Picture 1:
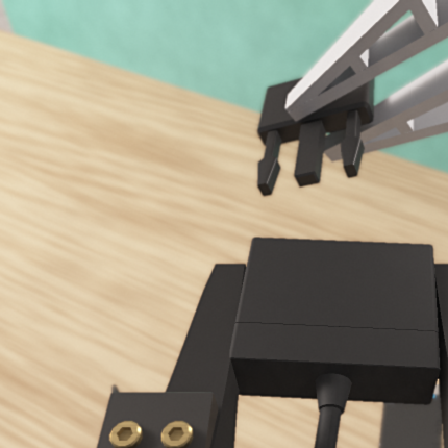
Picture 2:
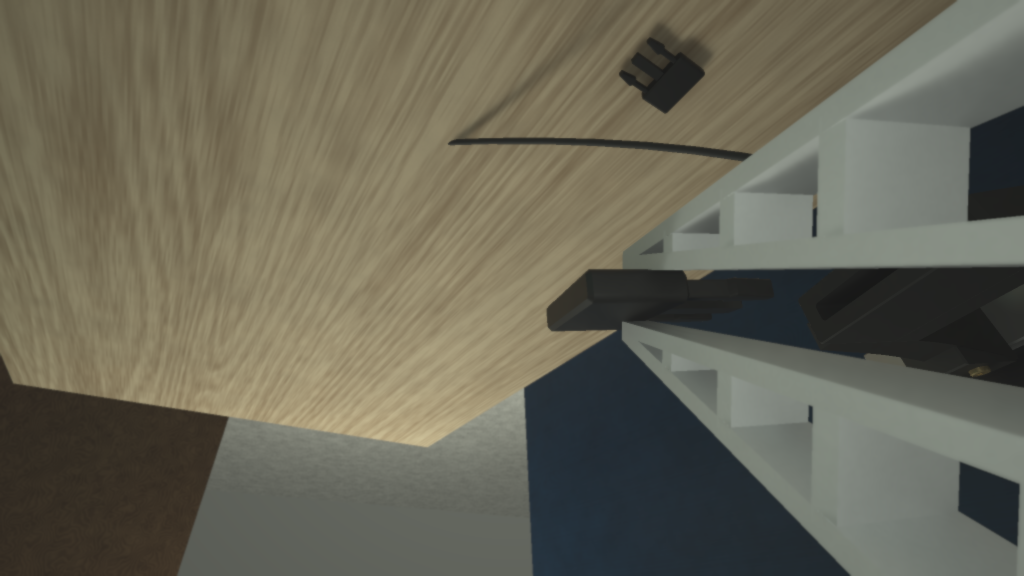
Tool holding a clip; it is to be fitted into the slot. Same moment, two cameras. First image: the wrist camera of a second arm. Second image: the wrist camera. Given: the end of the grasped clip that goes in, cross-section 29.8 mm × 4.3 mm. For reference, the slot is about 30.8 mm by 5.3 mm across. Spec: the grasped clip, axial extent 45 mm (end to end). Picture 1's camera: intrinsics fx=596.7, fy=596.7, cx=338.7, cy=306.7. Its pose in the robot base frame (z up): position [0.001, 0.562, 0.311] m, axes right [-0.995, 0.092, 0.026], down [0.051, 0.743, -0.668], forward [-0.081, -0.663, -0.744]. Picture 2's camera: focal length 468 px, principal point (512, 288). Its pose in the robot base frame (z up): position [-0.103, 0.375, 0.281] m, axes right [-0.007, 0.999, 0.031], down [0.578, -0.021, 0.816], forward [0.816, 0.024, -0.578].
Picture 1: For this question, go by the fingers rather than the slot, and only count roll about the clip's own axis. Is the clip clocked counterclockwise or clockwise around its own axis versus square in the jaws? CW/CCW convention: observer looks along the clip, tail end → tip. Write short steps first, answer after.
Across its tip, its midline runs from (259, 191) to (356, 170)
Square in the fingers, that would run from (267, 201) to (349, 158)
So it's rolled about 18° counterclockwise
=> Counterclockwise
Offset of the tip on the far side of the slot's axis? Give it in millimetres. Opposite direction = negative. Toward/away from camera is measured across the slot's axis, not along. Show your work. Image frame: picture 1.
Picture 1: tip at (306, 180), slot at (342, 261)
Picture 2: tip at (735, 302), slot at (862, 280)
Let g be the gap along the axis, d the offset away from picture 1's camera, and s the offset to the right in picture 1
s ≈ -10.6 mm
In picture 1 it looks 20.0 mm out along the axis: 0.75 g - 0.66 d - 0.03 s = 20.0
In picture 2 it looks 25.7 mm out along the axis: 0.67 g + 0.48 d - 0.57 s = 25.7
Solving: g = 28.0 mm, d = 1.9 mm
=> 1.9
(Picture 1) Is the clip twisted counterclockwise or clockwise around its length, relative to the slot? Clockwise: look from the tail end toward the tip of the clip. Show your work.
Across its tip, its midline runs from (259, 191) to (356, 170)
Matched to the slot, that would run from (255, 179) to (358, 182)
So it's rolled about 18° clockwise
=> Clockwise
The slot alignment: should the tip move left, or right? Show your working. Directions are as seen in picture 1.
Tip at (306, 180), slot at (342, 261)
Gap along the axis ≈ 28.0 mm
Pushed straight in, it lands at (295, 262)
Its miss has a component of 46.1 px left
Scale that way ≈ 4.36 px/mm
Offset = 46.1 / 4.36 = 10.6 mm
=> Right
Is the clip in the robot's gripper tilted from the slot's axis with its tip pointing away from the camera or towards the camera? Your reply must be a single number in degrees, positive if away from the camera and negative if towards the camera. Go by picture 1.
0
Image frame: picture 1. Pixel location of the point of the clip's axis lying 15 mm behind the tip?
(311, 144)
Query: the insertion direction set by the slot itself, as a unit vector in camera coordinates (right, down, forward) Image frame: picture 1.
[-0.06, 0.80, -0.60]
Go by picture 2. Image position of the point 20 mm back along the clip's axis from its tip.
(662, 303)
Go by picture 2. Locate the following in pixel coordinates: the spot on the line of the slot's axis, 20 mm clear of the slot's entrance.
(791, 281)
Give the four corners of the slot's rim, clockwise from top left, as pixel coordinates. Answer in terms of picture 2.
(814, 305), (909, 231), (924, 250), (823, 321)
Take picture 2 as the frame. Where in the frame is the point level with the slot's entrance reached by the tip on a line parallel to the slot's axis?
(829, 301)
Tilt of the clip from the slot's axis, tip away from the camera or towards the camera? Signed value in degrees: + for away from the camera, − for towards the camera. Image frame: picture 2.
0
